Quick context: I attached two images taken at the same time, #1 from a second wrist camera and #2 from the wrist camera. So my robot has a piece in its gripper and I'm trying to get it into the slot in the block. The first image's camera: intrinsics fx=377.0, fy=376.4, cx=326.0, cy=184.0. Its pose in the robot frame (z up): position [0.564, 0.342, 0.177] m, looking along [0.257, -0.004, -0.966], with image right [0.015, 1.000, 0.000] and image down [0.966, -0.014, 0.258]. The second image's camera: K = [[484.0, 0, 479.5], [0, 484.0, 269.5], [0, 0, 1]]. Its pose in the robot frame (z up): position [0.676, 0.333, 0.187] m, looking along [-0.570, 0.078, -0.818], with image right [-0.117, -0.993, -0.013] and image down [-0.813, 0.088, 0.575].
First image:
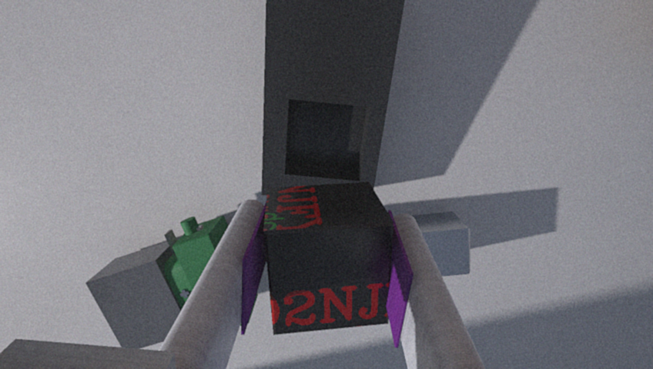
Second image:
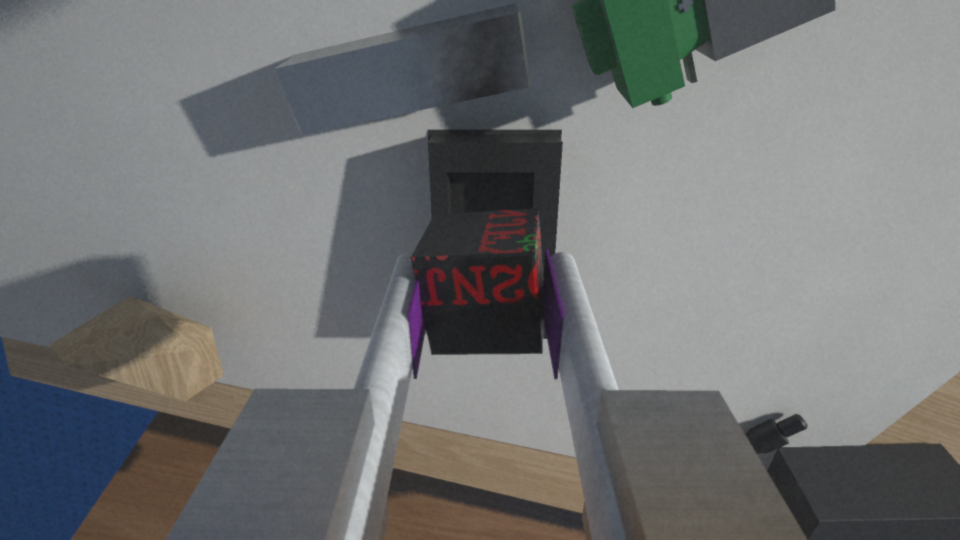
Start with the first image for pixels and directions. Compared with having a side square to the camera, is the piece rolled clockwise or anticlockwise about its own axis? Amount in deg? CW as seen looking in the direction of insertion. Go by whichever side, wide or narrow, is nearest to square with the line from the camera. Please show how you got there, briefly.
Across its leading end, its midline runs from (273, 232) to (365, 225)
Square to the camera, that would run from (274, 238) to (364, 219)
So it's rolled about 9° clockwise
Answer: clockwise, 9°
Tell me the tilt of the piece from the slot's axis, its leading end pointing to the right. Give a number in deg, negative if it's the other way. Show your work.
Leading end at (320, 228)
20 mm back along its center line: (328, 268)
If it were straight, that would be at (317, 274)
The difference has a component of 10.6 px to the right
At about 4.26 px/mm, that's 10.6 / 4.26 = 2.5 mm
Its tail end leans asin(2.5 / 20) = 7° that way, so its leading end points to the left
Answer: -7
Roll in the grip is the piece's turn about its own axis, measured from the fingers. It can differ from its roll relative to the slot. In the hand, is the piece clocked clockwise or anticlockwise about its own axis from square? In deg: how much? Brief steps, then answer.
Across its leading end, its midline runs from (273, 232) to (365, 225)
Square in the fingers, that would run from (273, 227) to (364, 230)
So it's rolled about 7° anticlockwise
Answer: anticlockwise, 7°
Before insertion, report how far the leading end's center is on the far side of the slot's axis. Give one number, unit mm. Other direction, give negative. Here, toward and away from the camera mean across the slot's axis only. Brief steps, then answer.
The first image: leading end at (320, 228), slot at (325, 142)
The second image: leading end at (491, 257), slot at (490, 214)
Let g be the gap along the axis, d the offset away from the first image's camera, and s the offset to the right in the first image
s ≈ -0.2 mm
In the first image it looks 24.5 mm out along the axis: 0.32 g + 0.95 d = 24.5
In the second image it looks 11.6 mm out along the axis: 0.31 g - 0.95 d + 0.01 s = 11.6
Solving: g = 57.3 mm, d = 6.5 mm
Answer: +6.5
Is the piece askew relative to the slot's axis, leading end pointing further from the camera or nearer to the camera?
further
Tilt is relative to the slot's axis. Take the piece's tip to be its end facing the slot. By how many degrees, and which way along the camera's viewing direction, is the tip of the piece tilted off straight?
4° away from the camera
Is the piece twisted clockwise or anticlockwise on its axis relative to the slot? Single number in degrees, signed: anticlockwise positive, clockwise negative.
+6
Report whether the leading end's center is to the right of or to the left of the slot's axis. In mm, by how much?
left, 0.2 mm
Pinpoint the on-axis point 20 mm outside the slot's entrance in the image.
(324, 159)
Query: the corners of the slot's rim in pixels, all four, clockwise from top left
(288, 99), (370, 107), (359, 181), (284, 174)
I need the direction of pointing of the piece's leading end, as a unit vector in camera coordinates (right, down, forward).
[-0.11, -0.36, 0.93]
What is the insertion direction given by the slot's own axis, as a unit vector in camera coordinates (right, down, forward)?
[0.02, -0.43, 0.90]
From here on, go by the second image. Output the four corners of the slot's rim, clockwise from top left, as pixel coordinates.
(446, 172), (534, 172), (530, 253), (449, 253)
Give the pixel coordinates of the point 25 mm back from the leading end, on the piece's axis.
(478, 308)
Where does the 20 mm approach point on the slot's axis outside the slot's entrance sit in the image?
(490, 232)
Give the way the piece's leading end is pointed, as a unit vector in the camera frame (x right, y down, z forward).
[0.14, -0.49, 0.86]
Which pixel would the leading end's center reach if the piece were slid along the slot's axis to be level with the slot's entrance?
(490, 197)
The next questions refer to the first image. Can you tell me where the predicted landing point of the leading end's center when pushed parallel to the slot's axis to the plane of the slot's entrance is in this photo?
(324, 156)
